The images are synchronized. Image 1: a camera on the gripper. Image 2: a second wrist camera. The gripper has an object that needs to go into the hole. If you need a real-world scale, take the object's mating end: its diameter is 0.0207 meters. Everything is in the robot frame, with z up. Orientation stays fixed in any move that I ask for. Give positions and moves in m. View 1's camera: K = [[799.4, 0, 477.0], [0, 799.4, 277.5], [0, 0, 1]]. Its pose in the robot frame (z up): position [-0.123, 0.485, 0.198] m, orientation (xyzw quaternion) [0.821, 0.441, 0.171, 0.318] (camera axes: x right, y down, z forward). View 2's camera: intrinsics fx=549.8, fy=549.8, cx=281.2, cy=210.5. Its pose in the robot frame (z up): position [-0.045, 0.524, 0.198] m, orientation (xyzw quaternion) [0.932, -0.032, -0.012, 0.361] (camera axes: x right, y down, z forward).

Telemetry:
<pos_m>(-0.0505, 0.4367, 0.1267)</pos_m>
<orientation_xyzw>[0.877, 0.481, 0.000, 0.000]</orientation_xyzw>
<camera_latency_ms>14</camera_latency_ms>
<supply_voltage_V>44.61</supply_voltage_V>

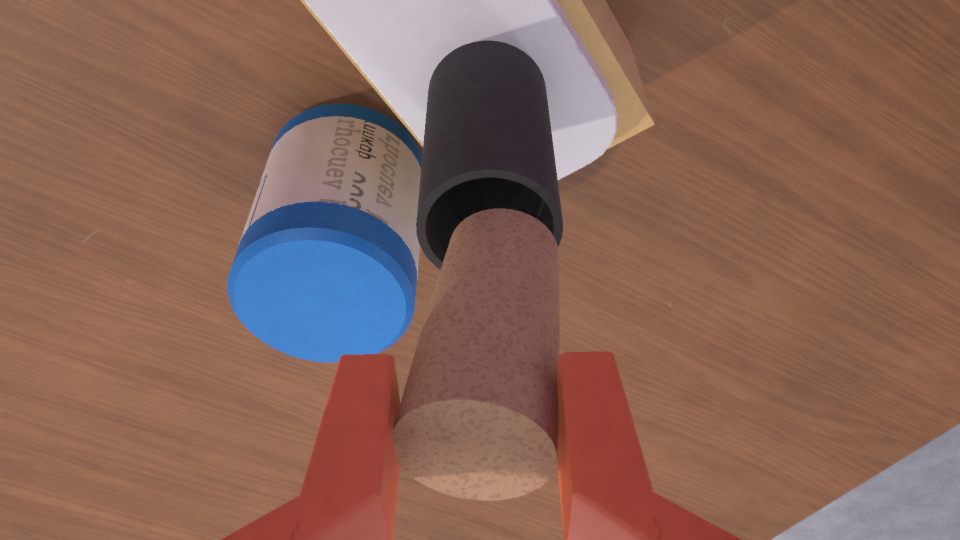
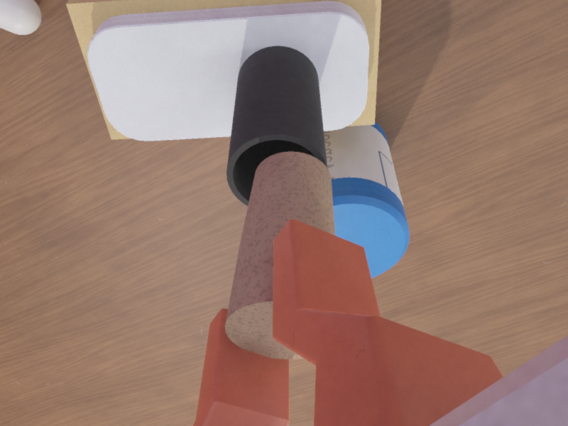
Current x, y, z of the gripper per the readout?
(-0.0505, 0.4367, 0.1267)
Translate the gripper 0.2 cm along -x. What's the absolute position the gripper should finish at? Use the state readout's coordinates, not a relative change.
(-0.0525, 0.4367, 0.1267)
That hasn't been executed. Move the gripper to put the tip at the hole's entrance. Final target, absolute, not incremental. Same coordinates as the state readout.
(-0.0543, 0.4363, 0.1245)
